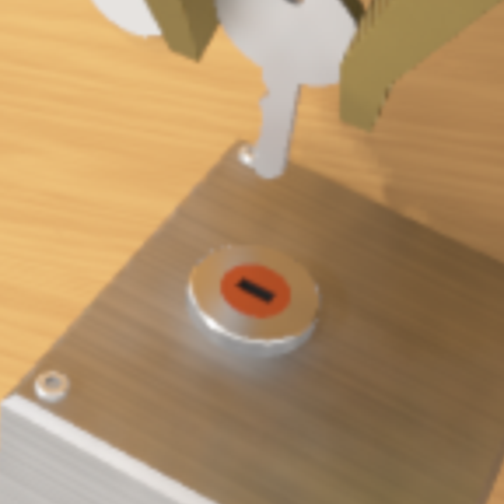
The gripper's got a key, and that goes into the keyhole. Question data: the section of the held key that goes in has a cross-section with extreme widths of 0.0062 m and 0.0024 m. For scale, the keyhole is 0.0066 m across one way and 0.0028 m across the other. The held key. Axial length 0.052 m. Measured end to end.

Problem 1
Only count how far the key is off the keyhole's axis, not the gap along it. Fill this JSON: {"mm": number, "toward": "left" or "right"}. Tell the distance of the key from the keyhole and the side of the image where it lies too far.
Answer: {"mm": 3.5, "toward": "left"}
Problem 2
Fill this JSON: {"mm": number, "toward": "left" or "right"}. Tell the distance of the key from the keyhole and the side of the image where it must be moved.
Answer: {"mm": 3.5, "toward": "right"}
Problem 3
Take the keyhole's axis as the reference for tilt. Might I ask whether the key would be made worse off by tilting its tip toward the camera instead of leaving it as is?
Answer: No
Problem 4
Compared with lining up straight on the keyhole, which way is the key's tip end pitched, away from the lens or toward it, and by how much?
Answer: Away from the lens, 16°
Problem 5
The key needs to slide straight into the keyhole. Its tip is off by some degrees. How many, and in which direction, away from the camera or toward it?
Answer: 16 degrees, away from the camera.
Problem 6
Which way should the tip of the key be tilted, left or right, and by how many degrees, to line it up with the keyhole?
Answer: Left, 3 degrees
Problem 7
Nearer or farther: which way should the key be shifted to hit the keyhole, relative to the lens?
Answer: Nearer
